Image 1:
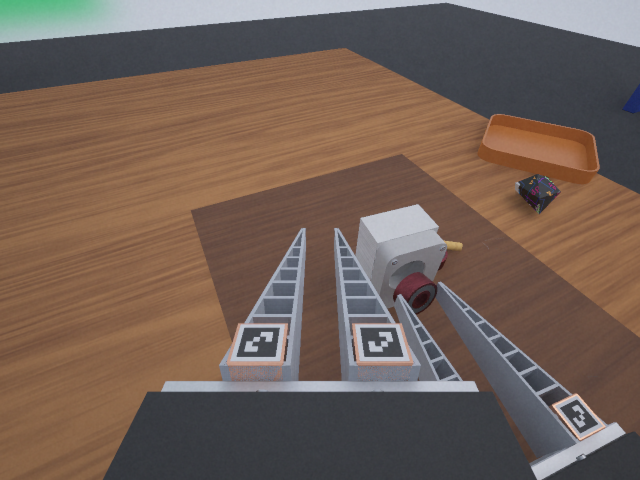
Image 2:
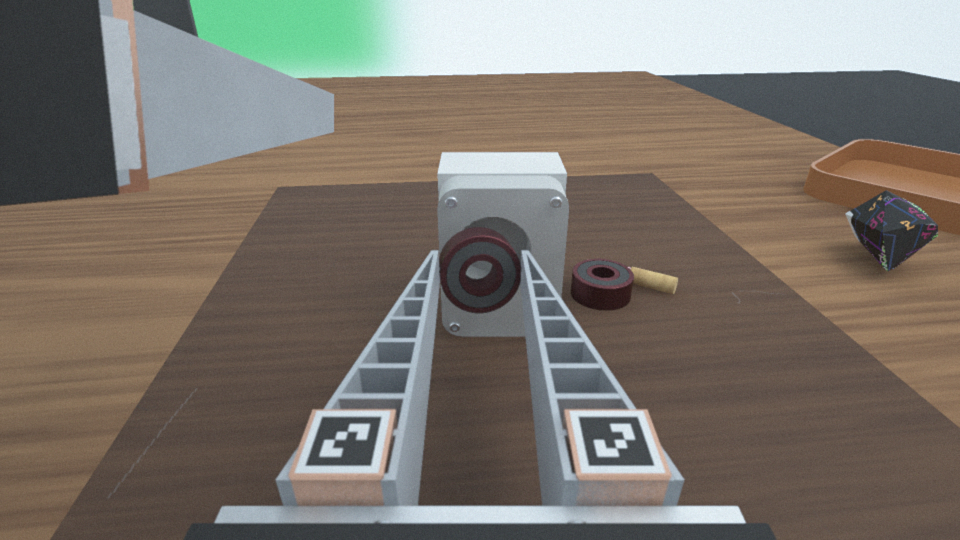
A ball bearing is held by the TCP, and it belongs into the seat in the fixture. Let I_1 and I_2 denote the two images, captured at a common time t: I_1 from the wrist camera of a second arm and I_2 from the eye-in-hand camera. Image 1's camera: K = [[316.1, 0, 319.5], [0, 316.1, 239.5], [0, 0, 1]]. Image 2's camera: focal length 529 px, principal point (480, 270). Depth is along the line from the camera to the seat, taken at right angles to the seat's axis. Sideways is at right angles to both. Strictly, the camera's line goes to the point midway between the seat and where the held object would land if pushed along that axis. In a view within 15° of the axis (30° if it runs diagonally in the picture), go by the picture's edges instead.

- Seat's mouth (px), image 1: (407, 275)
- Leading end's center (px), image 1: (409, 288)
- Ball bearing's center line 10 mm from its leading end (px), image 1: (418, 297)
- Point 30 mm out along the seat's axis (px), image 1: (429, 306)
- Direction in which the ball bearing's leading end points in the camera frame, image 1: [-0.45, -0.50, 0.74]
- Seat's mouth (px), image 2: (492, 253)
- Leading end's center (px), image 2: (477, 264)
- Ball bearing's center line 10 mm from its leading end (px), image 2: (480, 273)
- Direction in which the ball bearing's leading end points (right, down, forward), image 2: [-0.12, -0.32, 0.94]
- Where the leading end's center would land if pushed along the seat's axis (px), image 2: (477, 249)
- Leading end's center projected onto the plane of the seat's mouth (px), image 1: (400, 276)
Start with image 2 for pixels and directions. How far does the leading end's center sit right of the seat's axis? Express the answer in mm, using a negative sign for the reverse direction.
-6
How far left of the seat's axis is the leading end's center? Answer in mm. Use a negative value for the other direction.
6
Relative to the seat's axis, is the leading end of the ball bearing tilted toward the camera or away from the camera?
Away
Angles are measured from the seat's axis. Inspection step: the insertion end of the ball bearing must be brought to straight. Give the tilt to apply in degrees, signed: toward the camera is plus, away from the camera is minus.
10°
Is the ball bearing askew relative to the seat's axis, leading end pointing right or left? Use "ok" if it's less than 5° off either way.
Left
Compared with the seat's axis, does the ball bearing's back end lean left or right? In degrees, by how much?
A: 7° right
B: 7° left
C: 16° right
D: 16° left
A
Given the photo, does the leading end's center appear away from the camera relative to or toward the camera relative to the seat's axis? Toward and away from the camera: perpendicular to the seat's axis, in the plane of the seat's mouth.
Toward
